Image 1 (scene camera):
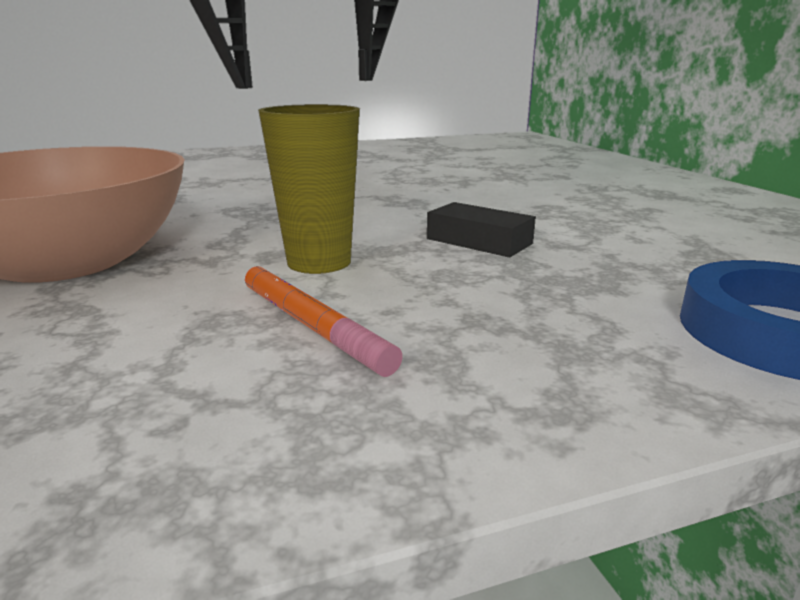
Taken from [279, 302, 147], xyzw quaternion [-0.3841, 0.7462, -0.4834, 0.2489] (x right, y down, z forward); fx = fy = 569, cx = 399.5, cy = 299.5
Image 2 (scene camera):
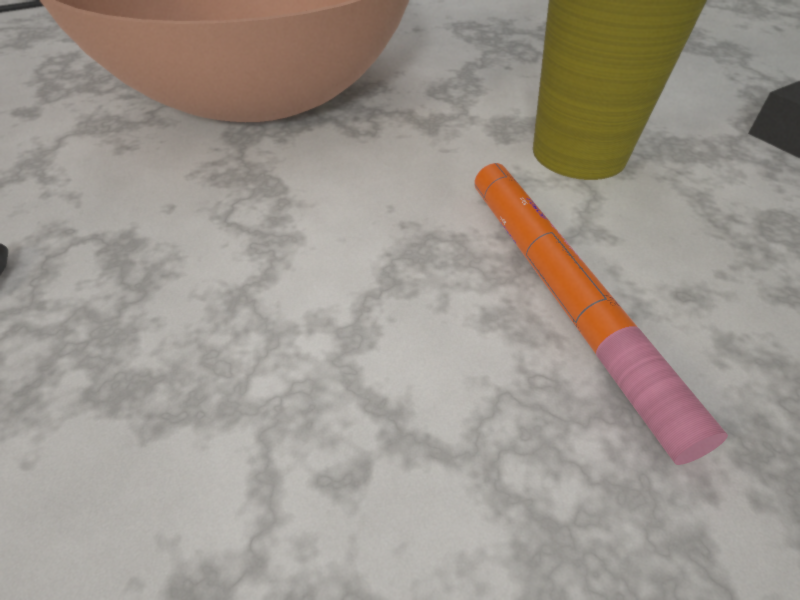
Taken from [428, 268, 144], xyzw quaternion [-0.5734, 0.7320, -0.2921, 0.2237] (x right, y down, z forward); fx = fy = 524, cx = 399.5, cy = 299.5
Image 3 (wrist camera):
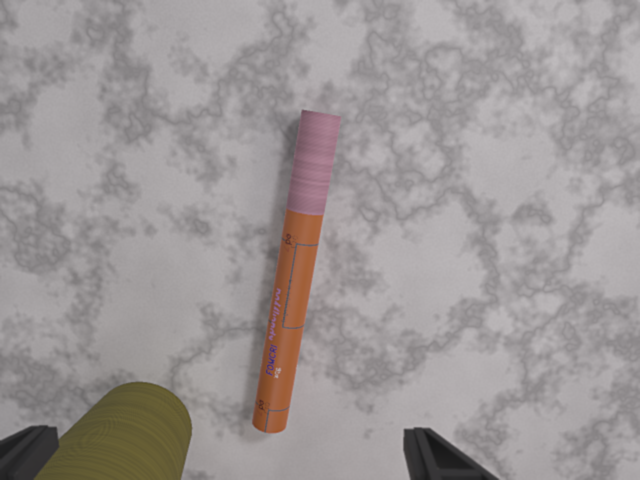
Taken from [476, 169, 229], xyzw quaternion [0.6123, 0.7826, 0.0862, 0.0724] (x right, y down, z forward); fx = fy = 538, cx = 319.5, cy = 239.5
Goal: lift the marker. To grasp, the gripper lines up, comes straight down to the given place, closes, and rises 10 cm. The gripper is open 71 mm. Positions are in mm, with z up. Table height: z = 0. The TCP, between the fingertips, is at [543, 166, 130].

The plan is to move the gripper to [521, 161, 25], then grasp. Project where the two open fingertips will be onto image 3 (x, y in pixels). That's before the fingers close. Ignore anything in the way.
[184, 225] and [368, 225]

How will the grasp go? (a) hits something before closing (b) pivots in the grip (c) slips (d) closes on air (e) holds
d

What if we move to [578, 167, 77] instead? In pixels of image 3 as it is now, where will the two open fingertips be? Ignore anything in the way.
[129, 435] and [353, 436]

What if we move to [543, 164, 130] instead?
[50, 433] and [393, 435]

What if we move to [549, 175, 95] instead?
[150, 389] and [411, 390]
